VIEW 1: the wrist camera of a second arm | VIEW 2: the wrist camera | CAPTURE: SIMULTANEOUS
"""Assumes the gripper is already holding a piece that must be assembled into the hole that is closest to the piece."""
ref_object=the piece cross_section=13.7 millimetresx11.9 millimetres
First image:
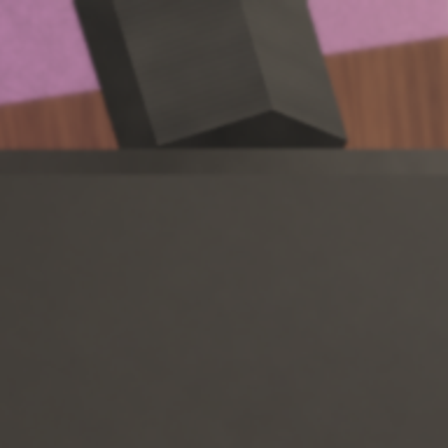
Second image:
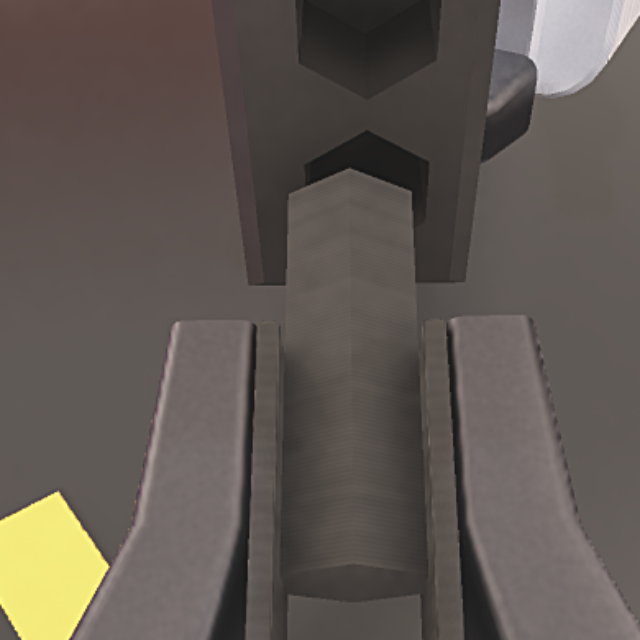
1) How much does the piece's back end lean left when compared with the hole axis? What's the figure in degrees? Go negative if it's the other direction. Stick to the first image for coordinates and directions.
16

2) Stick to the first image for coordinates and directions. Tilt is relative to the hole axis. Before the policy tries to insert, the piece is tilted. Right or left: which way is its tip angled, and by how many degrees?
Right, 16 degrees

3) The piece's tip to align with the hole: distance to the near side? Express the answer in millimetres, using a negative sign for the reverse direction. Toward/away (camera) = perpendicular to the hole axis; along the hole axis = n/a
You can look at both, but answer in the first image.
1.7

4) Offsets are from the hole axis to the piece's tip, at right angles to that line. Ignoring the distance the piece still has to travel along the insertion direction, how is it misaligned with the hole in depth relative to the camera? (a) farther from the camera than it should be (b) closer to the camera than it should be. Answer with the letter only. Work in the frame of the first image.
a

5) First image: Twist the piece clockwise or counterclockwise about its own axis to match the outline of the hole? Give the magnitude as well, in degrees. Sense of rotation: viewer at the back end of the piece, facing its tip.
0 degrees

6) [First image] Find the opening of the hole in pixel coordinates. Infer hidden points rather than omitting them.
(236, 222)

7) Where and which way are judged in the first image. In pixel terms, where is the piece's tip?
(242, 174)

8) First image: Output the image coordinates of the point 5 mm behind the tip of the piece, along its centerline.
(217, 91)

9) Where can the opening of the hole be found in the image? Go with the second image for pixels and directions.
(366, 194)

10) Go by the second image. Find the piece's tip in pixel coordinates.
(350, 215)

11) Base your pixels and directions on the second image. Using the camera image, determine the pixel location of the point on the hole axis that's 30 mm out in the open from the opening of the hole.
(371, 413)

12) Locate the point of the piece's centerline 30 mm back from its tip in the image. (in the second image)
(352, 497)

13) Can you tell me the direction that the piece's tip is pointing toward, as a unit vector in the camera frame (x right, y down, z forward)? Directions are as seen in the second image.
[0.01, -0.93, 0.38]

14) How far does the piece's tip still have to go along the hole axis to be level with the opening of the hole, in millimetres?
3.5 mm

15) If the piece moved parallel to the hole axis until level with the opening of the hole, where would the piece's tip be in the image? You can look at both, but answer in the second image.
(349, 195)

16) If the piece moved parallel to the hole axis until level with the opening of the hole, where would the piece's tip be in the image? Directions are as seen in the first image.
(243, 233)

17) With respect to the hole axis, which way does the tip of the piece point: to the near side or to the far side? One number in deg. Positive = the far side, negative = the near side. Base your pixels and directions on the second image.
-16

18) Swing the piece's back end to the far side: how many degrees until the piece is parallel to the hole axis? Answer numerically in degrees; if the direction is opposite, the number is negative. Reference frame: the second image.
-16
